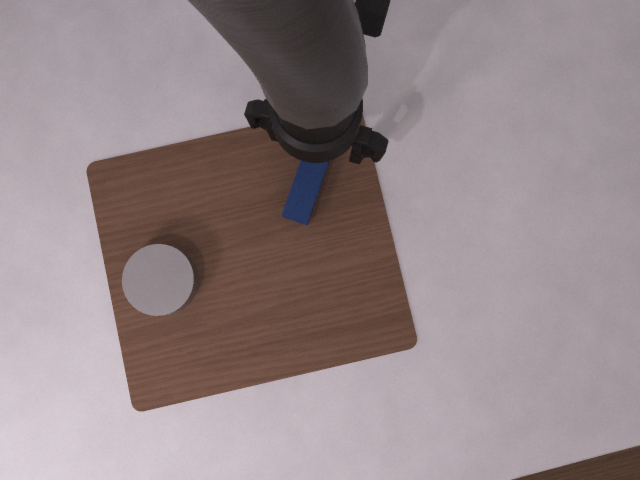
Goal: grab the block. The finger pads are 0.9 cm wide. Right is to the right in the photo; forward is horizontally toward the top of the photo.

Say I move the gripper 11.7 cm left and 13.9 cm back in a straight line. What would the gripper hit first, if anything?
The block
